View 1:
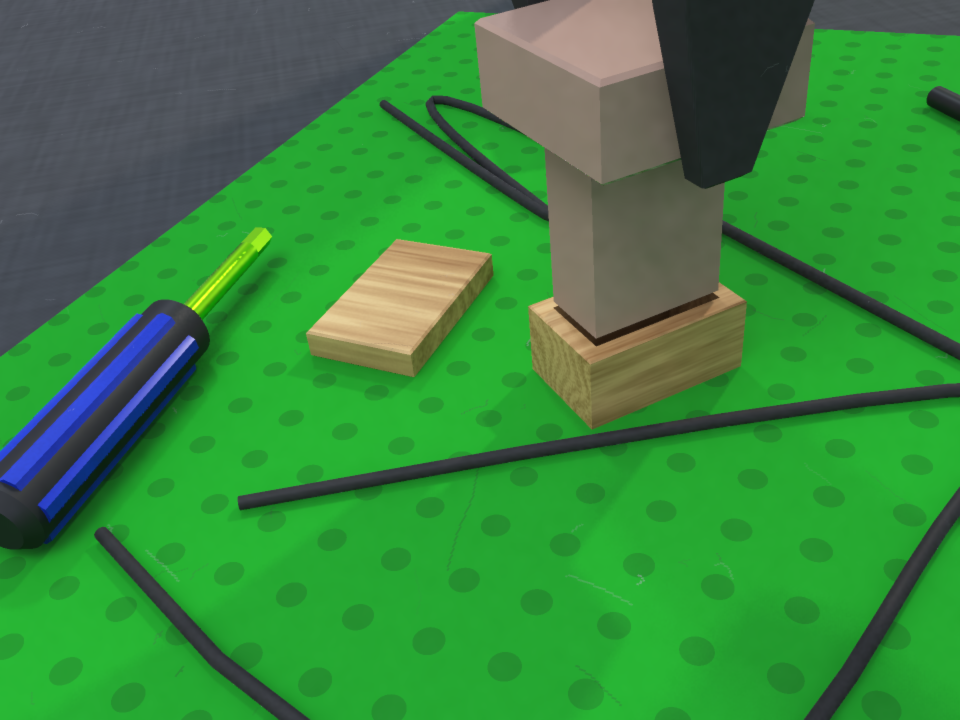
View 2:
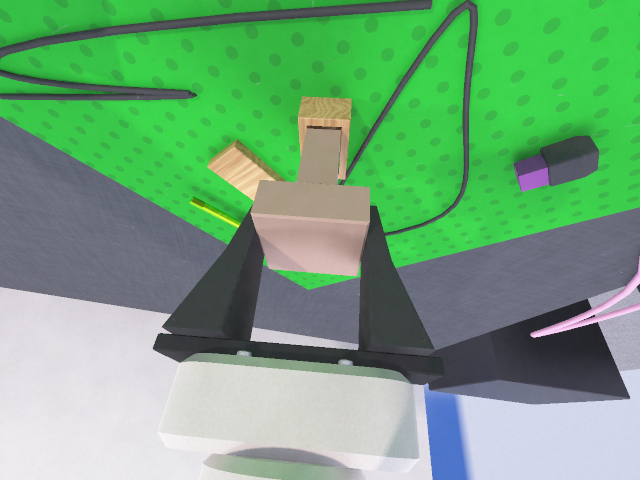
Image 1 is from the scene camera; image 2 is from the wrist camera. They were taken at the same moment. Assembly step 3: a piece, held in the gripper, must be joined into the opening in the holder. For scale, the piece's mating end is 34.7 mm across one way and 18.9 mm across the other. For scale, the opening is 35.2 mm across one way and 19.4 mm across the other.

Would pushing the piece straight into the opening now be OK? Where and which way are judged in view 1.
Yes. It's lined up and straight, so slide it straight in.
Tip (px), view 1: (635, 296)
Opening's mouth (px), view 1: (635, 302)
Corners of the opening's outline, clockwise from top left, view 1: (552, 307), (671, 263), (719, 297), (596, 346)
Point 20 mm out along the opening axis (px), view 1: (636, 230)
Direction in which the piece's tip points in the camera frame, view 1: [0.10, 0.80, 0.59]
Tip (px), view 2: (323, 154)
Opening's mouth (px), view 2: (323, 152)
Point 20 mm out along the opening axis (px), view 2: (321, 176)
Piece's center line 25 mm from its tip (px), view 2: (319, 185)
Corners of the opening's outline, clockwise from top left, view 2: (306, 125), (341, 127), (338, 174), (308, 172)
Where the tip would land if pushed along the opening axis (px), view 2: (323, 152)
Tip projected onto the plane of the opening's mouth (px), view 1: (635, 302)
